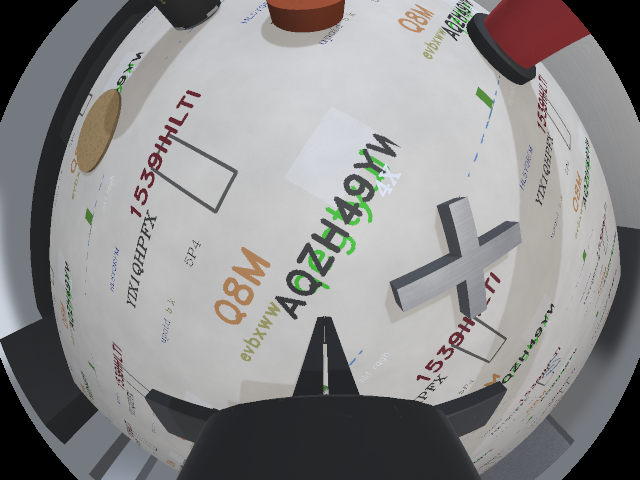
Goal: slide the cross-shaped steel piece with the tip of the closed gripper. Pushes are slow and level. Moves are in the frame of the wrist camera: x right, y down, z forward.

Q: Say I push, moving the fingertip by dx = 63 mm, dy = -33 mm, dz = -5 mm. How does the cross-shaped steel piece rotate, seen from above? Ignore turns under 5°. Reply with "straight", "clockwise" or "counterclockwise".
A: clockwise

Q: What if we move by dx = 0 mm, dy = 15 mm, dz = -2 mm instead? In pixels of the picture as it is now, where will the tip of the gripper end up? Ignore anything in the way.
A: [323, 340]

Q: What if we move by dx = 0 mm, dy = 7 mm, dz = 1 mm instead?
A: [324, 329]

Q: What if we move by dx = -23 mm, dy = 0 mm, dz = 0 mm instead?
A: [286, 318]

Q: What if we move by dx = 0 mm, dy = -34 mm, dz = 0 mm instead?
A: [324, 265]
